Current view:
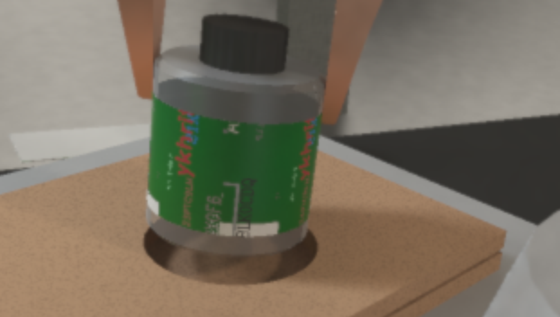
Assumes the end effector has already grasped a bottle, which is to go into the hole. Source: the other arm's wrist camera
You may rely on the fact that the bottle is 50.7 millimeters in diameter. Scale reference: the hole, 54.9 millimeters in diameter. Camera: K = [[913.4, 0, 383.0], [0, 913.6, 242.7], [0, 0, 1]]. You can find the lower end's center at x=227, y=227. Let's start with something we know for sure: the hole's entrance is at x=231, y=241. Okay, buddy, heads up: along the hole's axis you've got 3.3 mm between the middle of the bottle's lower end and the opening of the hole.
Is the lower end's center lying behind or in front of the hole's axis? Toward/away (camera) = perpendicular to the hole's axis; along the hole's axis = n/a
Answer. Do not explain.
Behind
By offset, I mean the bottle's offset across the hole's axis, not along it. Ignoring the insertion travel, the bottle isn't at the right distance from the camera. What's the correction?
Bring it closer to the camera.
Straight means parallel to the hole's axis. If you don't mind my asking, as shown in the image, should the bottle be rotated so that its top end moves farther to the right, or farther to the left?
Its top end should move 2.7° farther to the left.
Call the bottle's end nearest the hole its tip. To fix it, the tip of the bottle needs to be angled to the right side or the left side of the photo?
It needs to be angled to the right side.
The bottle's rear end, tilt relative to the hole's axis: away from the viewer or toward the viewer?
Away
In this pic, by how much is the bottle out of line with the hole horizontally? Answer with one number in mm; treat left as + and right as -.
+2 mm
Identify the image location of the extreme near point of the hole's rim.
x=230, y=285
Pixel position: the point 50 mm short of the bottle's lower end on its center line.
x=241, y=73
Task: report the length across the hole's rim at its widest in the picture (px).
175 px
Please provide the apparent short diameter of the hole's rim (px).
81 px
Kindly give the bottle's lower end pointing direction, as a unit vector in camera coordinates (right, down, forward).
[-0.15, 0.91, 0.38]
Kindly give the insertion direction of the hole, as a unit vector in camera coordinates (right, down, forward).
[-0.11, 0.88, 0.46]
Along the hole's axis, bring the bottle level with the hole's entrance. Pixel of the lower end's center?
x=226, y=236
